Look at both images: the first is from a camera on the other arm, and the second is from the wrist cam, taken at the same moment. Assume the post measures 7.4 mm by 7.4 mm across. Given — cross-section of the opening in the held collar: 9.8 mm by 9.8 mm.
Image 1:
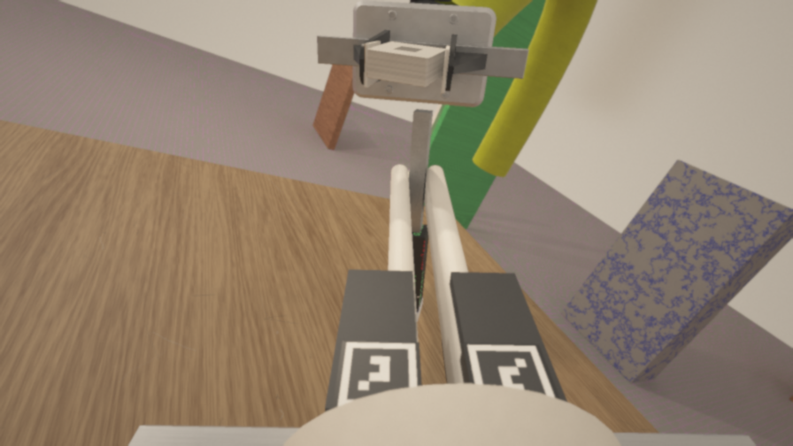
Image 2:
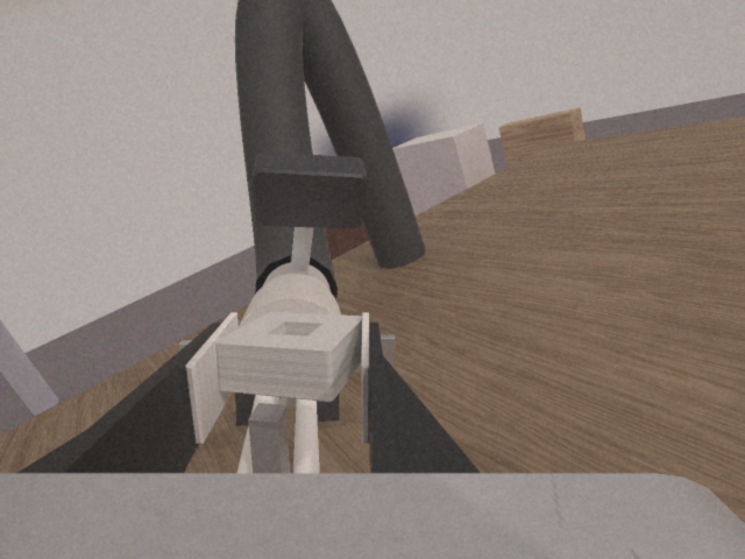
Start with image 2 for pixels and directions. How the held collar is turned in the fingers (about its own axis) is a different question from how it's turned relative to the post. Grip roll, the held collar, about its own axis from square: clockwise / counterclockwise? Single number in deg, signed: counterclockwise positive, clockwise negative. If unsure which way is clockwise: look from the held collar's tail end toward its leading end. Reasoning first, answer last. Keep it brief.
Across its leading end, its midline runs from x=248, y=368 to x=351, y=377
Square in the fingers, that would run from x=242, y=373 to x=353, y=371
So it's rolled about 15° clockwise
So: -15

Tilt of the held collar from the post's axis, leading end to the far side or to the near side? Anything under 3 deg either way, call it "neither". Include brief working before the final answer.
If it were straight, the held collar would be seen about 61° from end-on
It's seen about 68° from end-on
Its tail end leans 68 - 61 = 7° to the far side, so its leading end points to the near side
So: near side

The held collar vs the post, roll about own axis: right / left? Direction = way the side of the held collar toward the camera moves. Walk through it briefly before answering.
Across its leading end, its midline runs from x=248, y=368 to x=351, y=377
Matched to the post, that would run from x=244, y=371 to x=353, y=373
So it's rolled about 8° left
So: left

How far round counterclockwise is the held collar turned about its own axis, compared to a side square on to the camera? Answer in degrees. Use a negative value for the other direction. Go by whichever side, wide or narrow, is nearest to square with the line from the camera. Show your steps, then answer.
Across its leading end, its midline runs from x=248, y=368 to x=351, y=377
Square to the camera, that would run from x=240, y=377 to x=353, y=367
So it's rolled about 25° clockwise
So: -25

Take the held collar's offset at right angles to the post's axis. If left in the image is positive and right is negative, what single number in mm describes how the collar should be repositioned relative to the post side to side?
+7.7 mm

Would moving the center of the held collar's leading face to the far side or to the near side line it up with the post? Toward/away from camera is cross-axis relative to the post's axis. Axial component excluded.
far side

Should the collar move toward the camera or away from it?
away
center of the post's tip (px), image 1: x=423, y=111
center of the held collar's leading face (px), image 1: x=406, y=76
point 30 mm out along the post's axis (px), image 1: x=429, y=33
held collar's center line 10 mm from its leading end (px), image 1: x=408, y=51
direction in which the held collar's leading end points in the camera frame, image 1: [-0.07, 0.83, 0.55]
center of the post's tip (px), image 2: x=267, y=412
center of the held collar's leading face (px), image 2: x=298, y=372
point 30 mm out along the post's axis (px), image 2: x=259, y=300
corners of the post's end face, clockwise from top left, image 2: x=258, y=402, x=286, y=404, x=277, y=422, x=248, y=420
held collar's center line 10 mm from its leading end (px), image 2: x=295, y=331
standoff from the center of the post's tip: 13.3 mm
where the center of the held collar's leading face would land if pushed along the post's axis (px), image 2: x=300, y=420
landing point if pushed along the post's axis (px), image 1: x=404, y=108
